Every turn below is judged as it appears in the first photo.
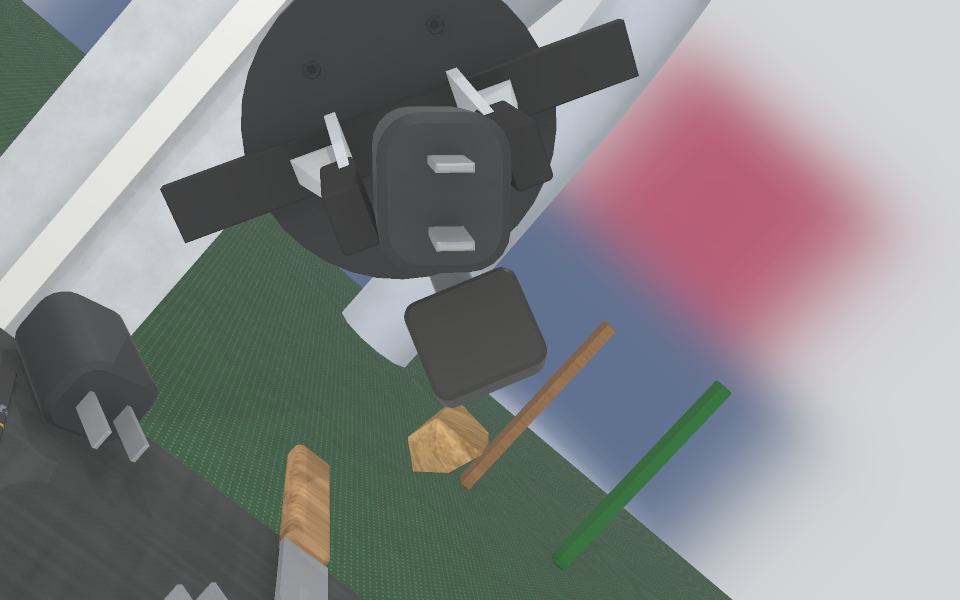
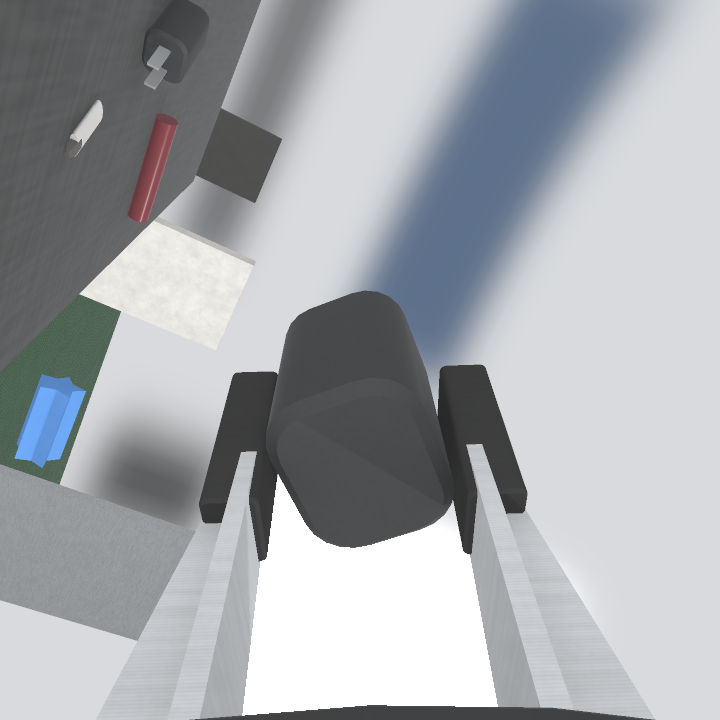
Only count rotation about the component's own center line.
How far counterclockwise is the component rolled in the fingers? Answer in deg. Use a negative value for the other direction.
-20
